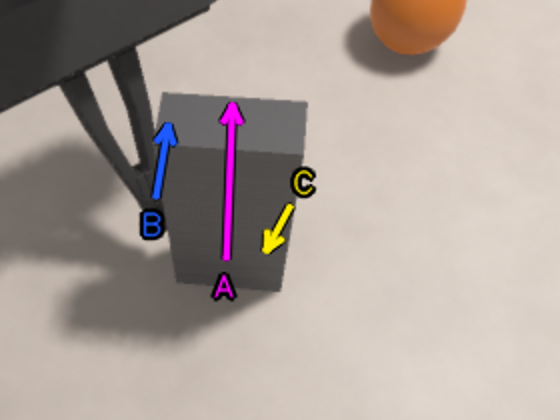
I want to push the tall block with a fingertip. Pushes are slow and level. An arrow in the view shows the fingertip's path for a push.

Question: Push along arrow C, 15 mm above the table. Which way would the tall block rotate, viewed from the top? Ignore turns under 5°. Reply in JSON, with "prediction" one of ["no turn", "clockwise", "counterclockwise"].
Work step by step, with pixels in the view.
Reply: The push goes from [290, 206] to [266, 249].
In the view, it goes mostly down.
The center of mass is at [230, 207]. Projected to the push's height, it's at [230, 255].
The push's line passes right of the center of mass.
Pushing down, right of the center of mass, turns it clockwise.
Answer: {"prediction": "clockwise"}
